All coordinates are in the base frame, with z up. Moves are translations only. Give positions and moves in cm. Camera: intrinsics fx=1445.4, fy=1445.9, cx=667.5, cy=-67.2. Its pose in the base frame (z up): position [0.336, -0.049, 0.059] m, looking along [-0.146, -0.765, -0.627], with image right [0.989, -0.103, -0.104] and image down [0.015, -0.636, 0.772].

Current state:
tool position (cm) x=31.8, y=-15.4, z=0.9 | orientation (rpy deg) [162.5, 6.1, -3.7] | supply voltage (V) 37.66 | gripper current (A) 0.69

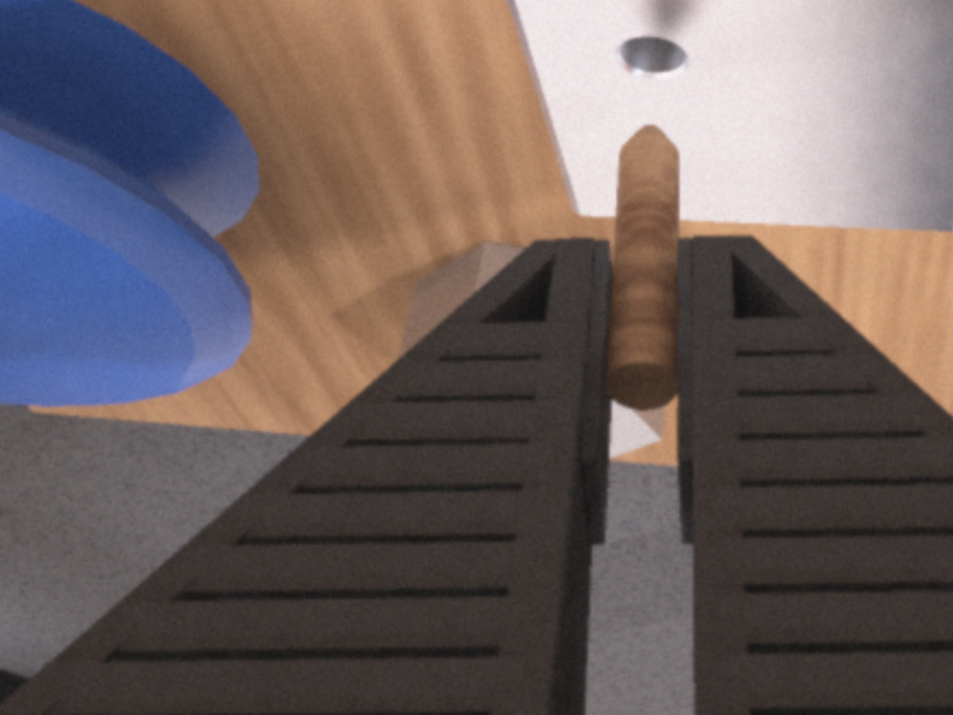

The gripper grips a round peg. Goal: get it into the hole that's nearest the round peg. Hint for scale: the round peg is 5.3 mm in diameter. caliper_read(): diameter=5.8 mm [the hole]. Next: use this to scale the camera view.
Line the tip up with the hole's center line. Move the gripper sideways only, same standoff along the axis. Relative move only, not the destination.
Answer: x=0.0, y=0.4, z=0.0
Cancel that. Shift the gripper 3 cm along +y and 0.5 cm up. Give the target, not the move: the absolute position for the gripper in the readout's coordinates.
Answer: x=31.8, y=-12.4, z=1.4
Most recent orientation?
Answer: [162.5, 6.1, -3.7]
